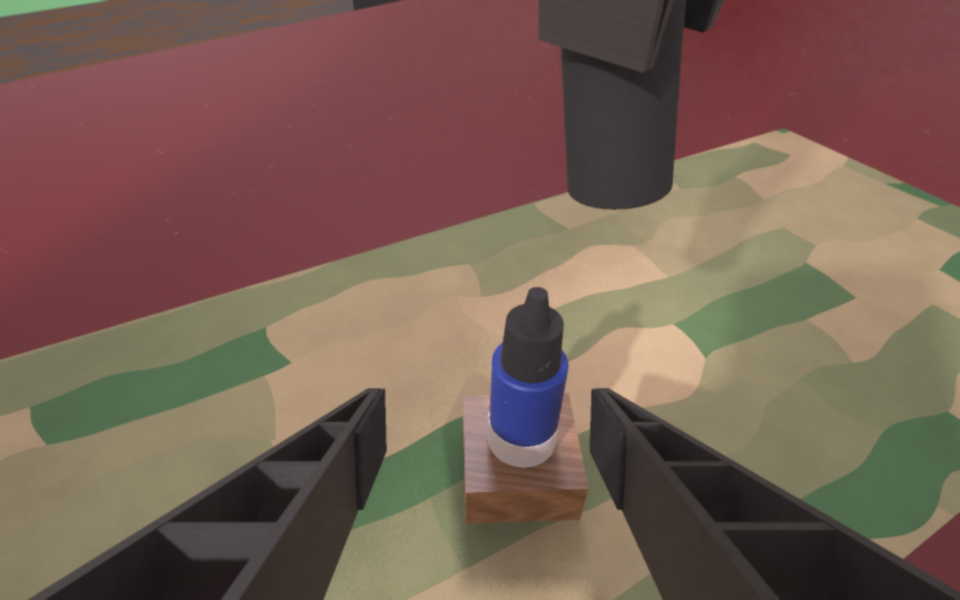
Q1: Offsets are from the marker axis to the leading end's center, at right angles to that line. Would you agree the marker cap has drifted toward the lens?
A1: Yes

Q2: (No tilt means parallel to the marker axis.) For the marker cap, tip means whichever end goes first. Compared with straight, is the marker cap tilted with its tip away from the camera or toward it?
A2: It's tilted with its tip toward the camera.

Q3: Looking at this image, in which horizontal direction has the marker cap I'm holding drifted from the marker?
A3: To the right.

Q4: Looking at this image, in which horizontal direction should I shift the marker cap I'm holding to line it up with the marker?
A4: To the left.

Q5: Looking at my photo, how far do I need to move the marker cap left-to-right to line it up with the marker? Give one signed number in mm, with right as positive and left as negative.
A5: -13 mm

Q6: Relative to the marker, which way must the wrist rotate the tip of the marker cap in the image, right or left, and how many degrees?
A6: Left, 10 degrees

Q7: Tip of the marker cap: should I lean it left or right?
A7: Left.
